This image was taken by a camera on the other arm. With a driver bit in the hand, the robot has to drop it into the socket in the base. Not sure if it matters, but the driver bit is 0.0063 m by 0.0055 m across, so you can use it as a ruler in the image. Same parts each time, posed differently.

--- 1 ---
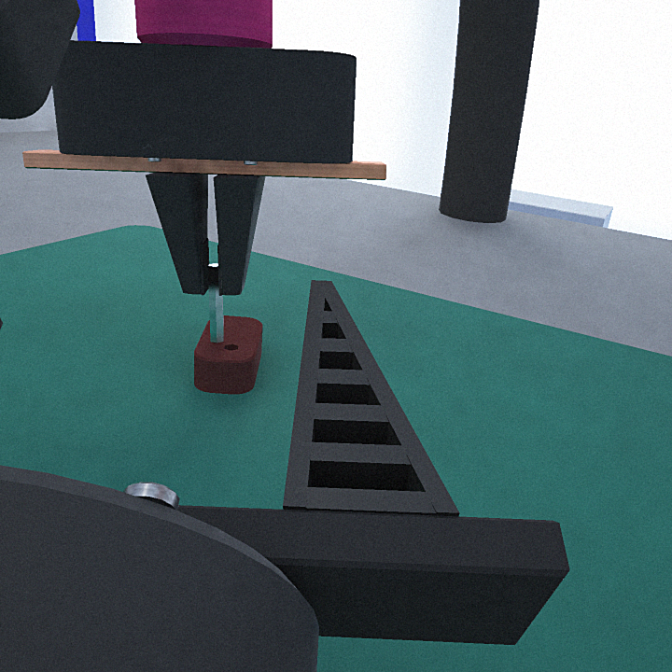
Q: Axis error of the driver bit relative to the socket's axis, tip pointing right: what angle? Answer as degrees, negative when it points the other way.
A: +2

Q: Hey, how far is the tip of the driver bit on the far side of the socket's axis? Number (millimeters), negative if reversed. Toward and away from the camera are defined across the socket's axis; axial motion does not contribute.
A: +3

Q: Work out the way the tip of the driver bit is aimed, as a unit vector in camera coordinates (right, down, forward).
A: [-0.03, 0.94, 0.33]

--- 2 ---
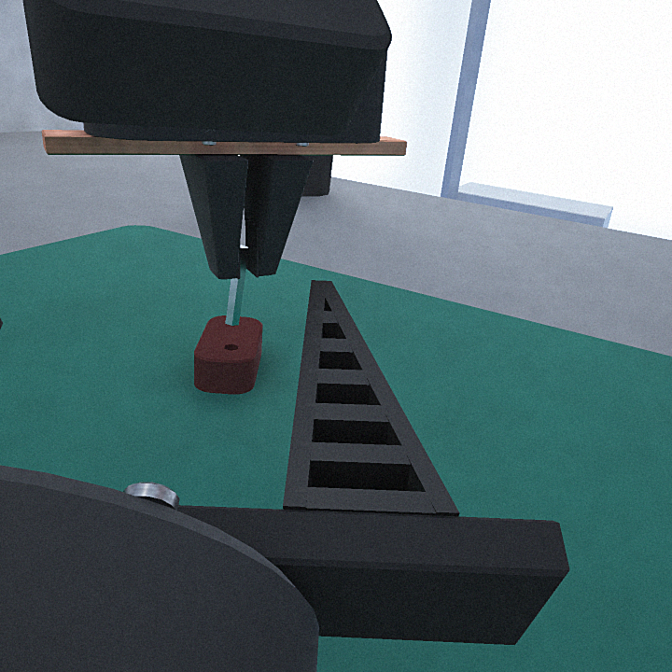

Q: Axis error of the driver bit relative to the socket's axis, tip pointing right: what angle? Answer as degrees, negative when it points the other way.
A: -6

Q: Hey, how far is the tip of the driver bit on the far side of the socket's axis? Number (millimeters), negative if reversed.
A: 0

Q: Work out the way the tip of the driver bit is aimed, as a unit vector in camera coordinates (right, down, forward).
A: [-0.18, 0.93, 0.33]

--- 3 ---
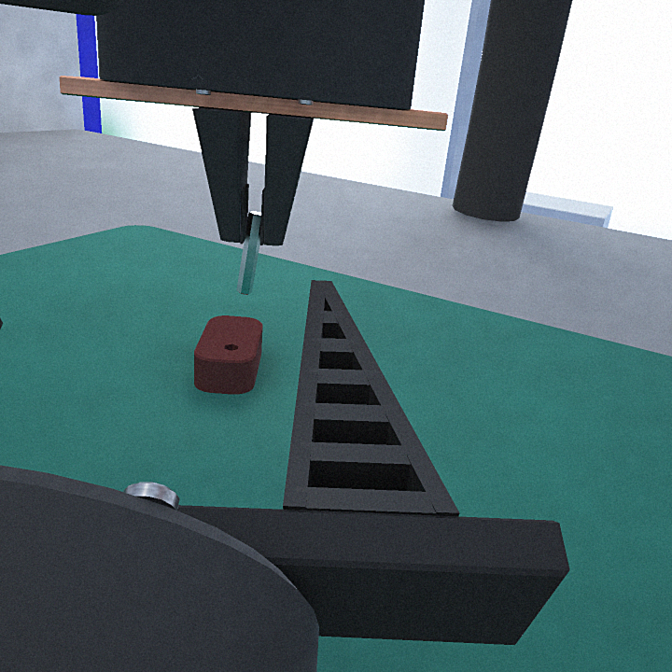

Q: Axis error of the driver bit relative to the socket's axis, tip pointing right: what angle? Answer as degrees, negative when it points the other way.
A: -7

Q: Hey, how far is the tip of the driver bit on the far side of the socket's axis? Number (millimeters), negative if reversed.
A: -1

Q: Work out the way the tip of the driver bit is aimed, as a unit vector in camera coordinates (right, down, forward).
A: [-0.21, 0.90, 0.39]

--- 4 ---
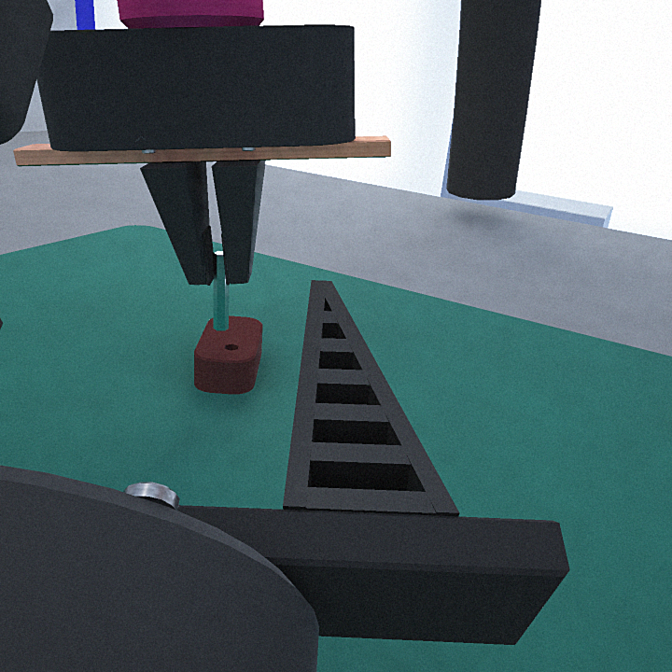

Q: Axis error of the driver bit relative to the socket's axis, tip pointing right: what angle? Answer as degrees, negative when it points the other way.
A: +1

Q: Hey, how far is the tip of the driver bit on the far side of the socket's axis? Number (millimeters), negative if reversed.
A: +1

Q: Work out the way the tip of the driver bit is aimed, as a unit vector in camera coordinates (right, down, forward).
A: [-0.08, 0.91, 0.41]

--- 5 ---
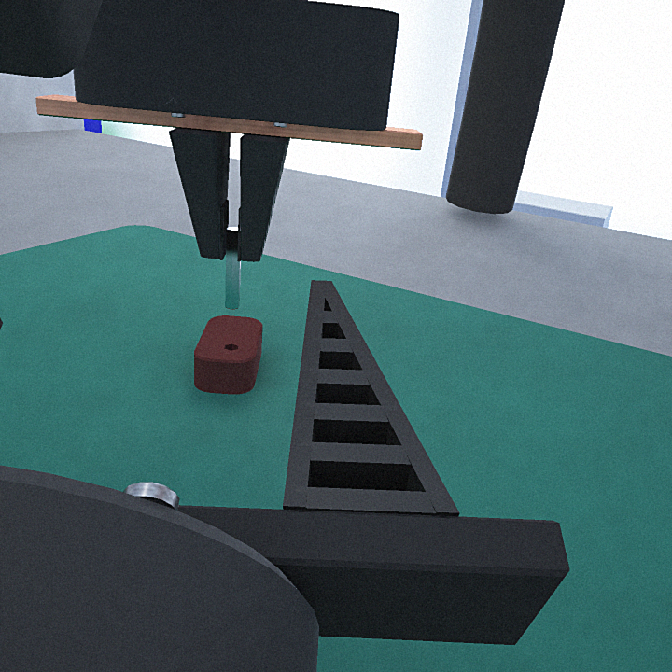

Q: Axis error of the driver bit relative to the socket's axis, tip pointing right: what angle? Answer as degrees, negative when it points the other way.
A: 0

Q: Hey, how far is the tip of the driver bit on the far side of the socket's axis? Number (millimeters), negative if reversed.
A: 0

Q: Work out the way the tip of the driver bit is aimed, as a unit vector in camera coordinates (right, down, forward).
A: [-0.09, 0.91, 0.41]
